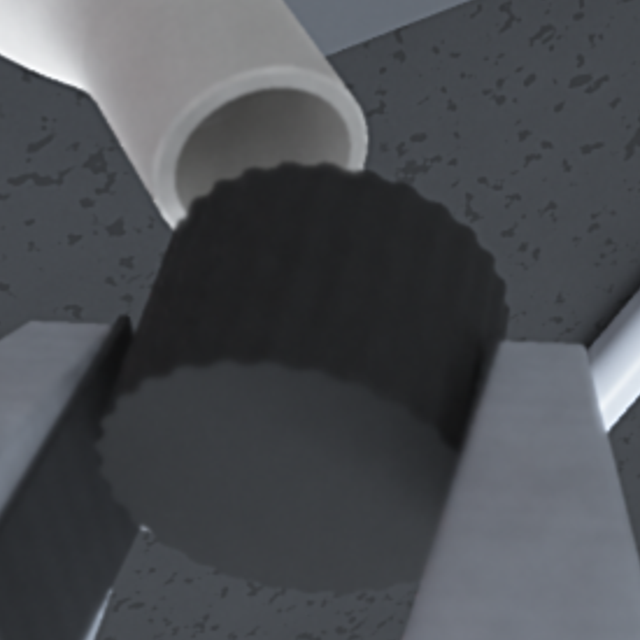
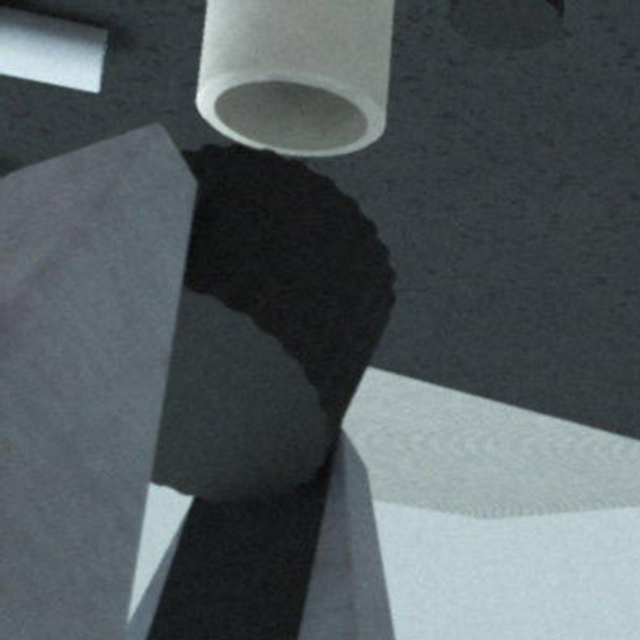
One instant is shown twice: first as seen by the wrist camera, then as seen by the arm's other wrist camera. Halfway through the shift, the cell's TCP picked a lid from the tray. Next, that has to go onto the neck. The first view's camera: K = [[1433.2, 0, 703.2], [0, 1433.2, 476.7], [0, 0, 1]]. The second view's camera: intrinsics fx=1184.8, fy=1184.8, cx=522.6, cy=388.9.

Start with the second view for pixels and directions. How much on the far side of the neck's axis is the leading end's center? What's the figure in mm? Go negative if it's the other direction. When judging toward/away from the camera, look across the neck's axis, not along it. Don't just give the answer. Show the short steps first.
The second view: leading end at (265, 261), neck at (291, 118)
The first view: leading end at (342, 293), neck at (265, 165)
Let g be the gap along the axis, d the offset away from the second view's camera, and s the offset to the right in the second view
s ≈ -1.1 mm
In the second view it looks 12.5 mm out along the axis: 0.9 g + 0.43 d = 12.5
In the first view it looks -0.4 mm across the axis (right is positive): 0.62 d + 0.79 s = -0.4
Solving: g = 13.5 mm, d = 0.8 mm
Final answer: 0.8

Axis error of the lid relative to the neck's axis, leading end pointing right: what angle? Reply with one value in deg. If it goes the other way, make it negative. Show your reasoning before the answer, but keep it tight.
Leading end at (265, 261)
10 mm back along its center line: (220, 334)
If it were straight, that would be at (255, 372)
The difference has a component of 36.9 px left
At about 12.33 px/mm, that's 36.9 / 12.33 = 3.0 mm
Its tail end leans asin(3.0 / 10) = 17° that way, so its leading end points right
Final answer: 17

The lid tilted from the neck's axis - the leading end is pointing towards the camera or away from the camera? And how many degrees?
away, 30 degrees
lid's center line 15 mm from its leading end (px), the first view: (299, 456)
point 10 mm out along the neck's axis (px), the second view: (282, 222)
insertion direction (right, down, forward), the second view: [0.04, -0.97, 0.24]
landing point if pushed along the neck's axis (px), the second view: (279, 119)
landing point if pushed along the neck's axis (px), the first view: (267, 179)

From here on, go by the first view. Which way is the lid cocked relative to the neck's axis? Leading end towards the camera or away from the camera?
away

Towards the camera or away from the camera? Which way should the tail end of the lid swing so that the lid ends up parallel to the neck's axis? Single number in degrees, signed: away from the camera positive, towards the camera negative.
13

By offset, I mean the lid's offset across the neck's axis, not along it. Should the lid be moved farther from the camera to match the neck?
No
